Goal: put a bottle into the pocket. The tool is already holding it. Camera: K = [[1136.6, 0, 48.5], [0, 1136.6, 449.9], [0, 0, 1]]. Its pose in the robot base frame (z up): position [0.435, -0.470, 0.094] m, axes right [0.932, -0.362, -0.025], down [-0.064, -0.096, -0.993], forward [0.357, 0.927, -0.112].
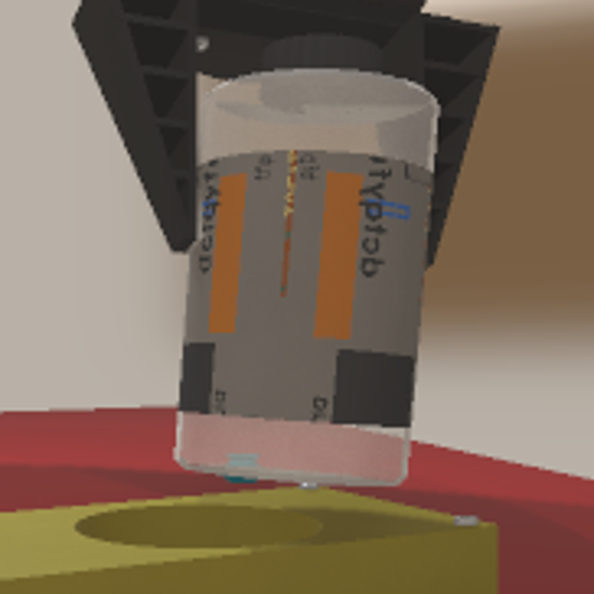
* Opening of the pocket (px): [197, 524]
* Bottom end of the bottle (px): [287, 475]
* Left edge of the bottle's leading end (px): [181, 466]
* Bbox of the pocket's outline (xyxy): [74, 504, 323, 548]
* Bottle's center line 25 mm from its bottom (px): [295, 379]
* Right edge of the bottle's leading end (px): [396, 483]
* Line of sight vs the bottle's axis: 86.7°
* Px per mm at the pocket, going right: 3.9
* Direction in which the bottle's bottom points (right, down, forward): [-0.07, 1.00, 0.05]
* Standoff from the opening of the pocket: 12.4 mm
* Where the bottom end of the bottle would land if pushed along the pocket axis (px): [287, 521]

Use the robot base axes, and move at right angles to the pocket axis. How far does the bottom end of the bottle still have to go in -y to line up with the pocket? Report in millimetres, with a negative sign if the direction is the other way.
-8.4

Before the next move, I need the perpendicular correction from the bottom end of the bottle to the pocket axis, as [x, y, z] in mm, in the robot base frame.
[-22.3, 8.4, 0.0]

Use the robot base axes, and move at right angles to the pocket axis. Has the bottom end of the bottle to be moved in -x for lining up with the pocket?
Yes

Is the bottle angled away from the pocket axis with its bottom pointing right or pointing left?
Left

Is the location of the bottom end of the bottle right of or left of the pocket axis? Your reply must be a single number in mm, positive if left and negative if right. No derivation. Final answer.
-23.4

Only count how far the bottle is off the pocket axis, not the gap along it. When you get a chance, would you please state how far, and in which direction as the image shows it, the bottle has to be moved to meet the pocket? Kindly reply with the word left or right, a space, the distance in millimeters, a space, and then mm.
left 23.4 mm

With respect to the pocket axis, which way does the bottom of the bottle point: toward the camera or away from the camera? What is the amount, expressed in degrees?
4.4° toward

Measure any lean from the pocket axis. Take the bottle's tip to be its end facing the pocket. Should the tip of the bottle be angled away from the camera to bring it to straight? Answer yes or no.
yes

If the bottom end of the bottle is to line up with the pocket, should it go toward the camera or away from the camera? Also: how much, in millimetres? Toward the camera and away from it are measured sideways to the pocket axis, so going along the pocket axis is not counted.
Unclear from this view: probably between 13.0 mm toward and 7.0 mm away. A closer look or another angle would help.
